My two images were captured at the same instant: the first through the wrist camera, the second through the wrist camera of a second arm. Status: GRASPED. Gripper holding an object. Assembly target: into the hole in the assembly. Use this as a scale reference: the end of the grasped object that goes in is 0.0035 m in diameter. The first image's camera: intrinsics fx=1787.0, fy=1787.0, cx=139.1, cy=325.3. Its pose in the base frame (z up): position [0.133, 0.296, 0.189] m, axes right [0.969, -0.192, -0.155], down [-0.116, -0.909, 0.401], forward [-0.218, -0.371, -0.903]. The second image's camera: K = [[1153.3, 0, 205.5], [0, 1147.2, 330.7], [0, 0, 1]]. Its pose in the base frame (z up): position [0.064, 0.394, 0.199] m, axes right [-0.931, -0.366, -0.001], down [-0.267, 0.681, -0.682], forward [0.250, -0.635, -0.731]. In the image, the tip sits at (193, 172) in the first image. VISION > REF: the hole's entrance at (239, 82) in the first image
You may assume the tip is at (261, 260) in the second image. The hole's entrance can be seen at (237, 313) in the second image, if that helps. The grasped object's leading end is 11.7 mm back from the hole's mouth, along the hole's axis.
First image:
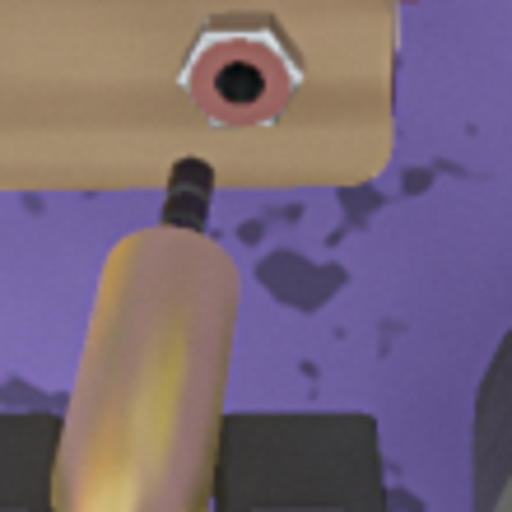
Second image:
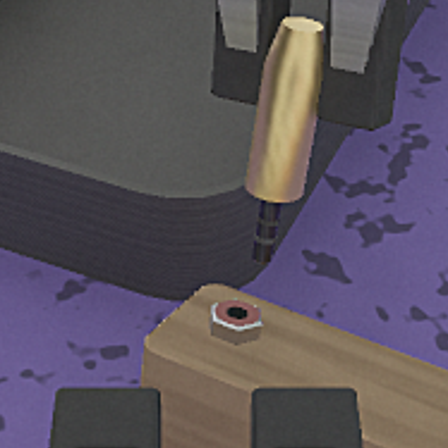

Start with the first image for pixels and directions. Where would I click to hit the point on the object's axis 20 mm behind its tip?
(160, 337)
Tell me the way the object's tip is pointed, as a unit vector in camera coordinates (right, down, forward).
[0.13, -0.62, 0.77]
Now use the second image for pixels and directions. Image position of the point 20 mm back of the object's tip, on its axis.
(279, 155)
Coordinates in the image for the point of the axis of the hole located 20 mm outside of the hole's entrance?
(253, 215)
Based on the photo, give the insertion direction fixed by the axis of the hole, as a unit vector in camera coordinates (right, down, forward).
[-0.12, 0.82, 0.55]
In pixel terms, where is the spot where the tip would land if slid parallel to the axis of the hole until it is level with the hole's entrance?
(251, 316)
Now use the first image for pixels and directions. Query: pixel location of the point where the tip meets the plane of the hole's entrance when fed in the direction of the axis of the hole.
(208, 92)
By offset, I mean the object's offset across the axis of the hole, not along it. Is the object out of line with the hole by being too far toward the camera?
No
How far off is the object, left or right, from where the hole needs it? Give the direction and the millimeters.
2.3 mm left
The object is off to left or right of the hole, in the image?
Left
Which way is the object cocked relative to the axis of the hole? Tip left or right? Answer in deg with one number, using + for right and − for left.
0
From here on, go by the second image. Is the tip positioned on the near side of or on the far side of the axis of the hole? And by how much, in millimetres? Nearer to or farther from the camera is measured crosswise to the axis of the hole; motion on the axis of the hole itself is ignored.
0.2 mm to the near side
